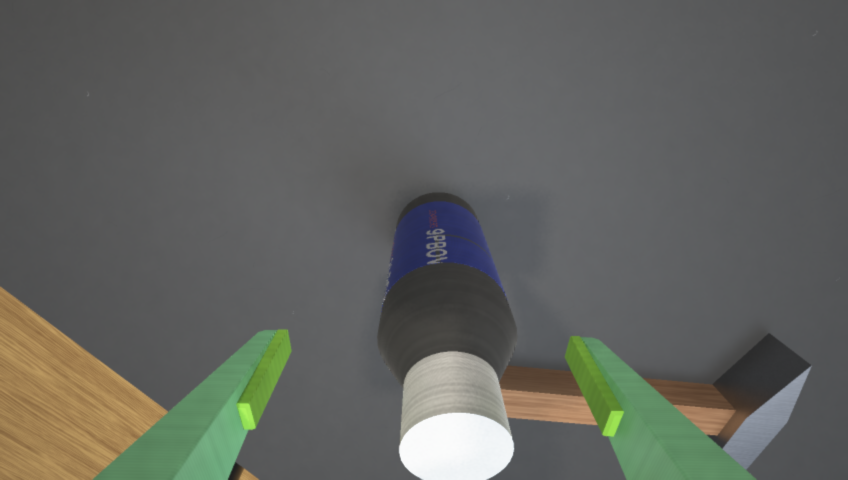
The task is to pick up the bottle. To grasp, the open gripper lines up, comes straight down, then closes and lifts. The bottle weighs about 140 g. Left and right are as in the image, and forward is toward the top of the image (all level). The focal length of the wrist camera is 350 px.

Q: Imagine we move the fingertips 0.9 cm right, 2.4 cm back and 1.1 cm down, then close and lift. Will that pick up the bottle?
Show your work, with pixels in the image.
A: Open fingertips: [350, 377] and [570, 382]
Their height above the table: 11.1 cm
Way in: clear.
The fingers overlap it by 1.8 cm from their tips.
Width at the pads: 2.7 cm
Once gripped, the pads press on it about 10° from head-on.
Weight: about 140 g
Center of mass: [442, 285], 0.5 cm horizontally from the middle of where it's gripped
The pads can hold that.
Answer: Yes

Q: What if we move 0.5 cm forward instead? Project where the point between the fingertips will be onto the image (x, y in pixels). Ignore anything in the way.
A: [429, 324]

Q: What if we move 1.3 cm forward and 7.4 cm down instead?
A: [426, 187]
